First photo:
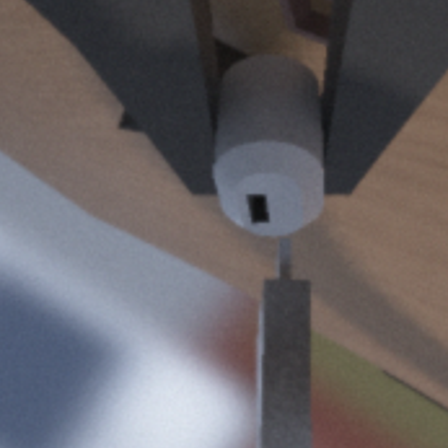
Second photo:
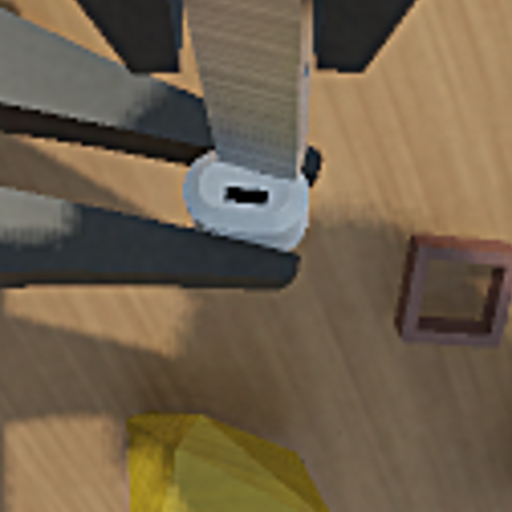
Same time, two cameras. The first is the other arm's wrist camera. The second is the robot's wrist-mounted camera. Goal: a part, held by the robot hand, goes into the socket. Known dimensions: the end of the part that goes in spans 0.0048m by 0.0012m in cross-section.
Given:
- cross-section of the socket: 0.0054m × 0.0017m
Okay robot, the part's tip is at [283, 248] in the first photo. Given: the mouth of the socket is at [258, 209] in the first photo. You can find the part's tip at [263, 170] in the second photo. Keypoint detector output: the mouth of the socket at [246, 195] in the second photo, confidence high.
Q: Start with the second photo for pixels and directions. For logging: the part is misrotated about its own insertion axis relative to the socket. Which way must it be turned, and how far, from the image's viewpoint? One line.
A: counterclockwise 8 degrees
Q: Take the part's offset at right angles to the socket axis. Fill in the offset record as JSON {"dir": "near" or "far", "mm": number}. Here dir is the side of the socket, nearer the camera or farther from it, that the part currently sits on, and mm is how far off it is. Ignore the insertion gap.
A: {"dir": "far", "mm": 2}
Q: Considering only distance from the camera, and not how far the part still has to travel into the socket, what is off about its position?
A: It is too far from the camera
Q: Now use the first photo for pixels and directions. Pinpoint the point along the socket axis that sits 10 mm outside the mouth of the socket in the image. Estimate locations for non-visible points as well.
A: [256, 287]
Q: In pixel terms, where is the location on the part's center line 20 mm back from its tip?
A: [281, 421]
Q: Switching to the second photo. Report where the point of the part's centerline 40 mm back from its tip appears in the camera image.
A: [253, 46]
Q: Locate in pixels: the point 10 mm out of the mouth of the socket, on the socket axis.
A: [243, 174]
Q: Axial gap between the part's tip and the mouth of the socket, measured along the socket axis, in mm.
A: 4 mm
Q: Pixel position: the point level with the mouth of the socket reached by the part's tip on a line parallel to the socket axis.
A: [264, 179]
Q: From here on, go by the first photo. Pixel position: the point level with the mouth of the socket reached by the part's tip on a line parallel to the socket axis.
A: [283, 218]
